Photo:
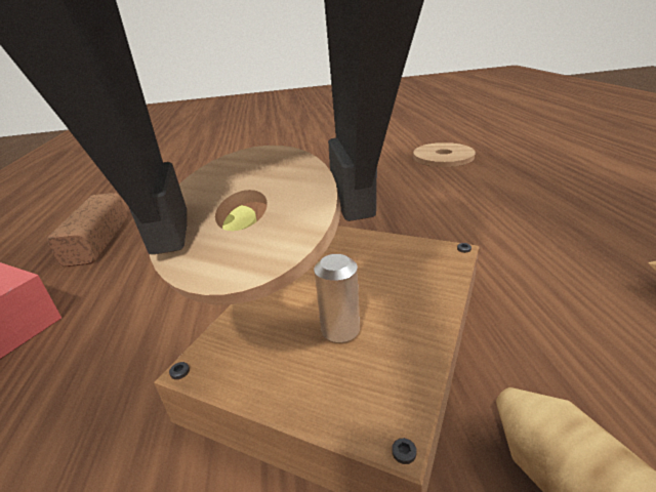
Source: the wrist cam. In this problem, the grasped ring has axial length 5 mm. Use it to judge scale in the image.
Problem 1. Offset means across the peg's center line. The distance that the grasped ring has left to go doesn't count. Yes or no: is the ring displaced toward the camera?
Yes
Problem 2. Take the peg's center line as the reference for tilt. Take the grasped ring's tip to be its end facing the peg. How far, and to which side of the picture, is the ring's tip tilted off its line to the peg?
11° to the right
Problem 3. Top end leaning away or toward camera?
toward
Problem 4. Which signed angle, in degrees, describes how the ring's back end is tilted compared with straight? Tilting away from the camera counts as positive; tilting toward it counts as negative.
-20°
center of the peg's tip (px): (335, 261)
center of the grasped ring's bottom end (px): (247, 221)
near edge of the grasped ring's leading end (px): (258, 299)
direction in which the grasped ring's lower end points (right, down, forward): [0.21, 0.60, 0.77]
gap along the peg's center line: 18.6 mm
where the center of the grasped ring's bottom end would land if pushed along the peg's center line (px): (259, 281)
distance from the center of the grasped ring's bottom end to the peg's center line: 22.2 mm
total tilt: 22 degrees
